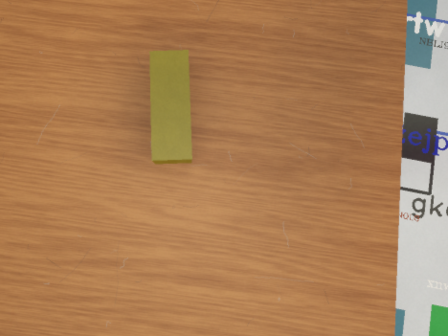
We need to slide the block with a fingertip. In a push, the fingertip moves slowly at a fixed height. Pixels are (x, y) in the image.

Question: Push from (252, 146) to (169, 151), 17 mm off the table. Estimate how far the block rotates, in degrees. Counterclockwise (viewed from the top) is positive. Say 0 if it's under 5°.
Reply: -25
